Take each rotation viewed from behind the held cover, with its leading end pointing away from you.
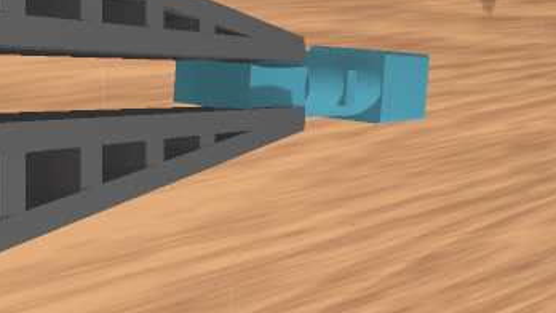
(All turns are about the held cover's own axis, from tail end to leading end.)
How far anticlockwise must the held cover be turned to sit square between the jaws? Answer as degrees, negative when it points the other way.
5
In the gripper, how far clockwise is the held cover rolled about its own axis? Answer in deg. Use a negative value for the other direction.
5
